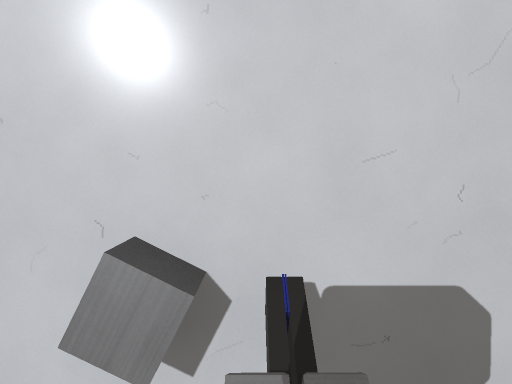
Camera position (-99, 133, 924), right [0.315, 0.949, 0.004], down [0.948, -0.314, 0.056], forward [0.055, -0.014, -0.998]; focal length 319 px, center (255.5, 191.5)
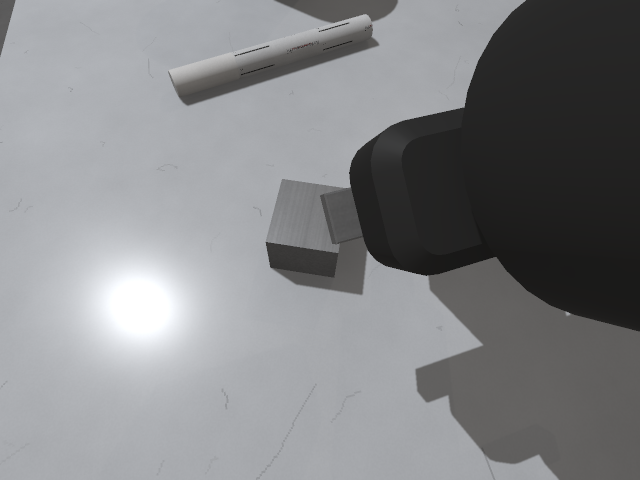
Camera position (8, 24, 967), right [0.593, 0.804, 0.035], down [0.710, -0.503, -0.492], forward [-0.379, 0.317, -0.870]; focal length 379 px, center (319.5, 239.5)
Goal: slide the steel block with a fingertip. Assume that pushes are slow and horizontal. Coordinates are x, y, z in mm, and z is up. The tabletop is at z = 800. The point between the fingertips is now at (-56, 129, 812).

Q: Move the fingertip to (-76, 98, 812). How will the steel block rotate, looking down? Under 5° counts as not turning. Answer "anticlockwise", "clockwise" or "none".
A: anticlockwise

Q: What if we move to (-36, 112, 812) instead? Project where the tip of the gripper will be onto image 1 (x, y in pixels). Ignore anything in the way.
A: (254, 356)

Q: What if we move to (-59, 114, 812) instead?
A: (238, 297)

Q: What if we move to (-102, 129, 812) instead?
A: (241, 168)

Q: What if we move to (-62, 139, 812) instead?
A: (305, 267)

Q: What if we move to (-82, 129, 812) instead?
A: (260, 223)
